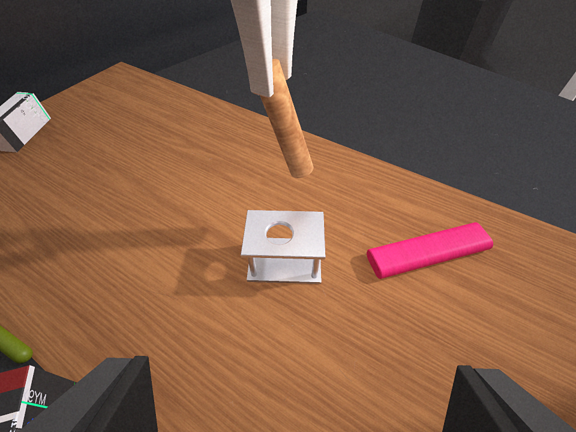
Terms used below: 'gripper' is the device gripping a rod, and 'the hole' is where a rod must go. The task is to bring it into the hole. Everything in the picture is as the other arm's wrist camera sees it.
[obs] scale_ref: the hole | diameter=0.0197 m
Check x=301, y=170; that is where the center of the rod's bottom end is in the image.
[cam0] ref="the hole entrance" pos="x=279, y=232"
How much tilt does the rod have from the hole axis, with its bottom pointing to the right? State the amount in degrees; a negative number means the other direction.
18
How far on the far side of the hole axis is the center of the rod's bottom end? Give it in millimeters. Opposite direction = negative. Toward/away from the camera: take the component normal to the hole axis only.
41
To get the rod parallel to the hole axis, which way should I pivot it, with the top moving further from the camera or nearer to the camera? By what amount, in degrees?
nearer, 7°
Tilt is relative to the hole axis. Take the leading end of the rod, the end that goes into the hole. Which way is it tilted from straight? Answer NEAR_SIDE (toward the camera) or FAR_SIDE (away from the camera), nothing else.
NEAR_SIDE
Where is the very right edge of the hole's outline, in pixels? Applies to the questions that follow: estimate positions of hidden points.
x=292, y=232
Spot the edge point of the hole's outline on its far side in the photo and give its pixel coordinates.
x=279, y=222
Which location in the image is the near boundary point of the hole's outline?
x=279, y=243
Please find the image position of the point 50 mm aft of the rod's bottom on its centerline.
x=280, y=111
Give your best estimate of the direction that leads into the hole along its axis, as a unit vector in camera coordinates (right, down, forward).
[0.01, 0.62, 0.79]
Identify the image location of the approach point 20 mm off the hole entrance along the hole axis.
x=278, y=216
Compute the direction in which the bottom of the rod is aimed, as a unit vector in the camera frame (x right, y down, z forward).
[0.31, 0.68, 0.66]
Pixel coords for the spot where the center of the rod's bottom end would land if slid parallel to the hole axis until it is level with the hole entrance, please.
x=301, y=191
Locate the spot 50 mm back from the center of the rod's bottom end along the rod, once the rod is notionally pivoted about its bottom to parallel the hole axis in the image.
x=304, y=112
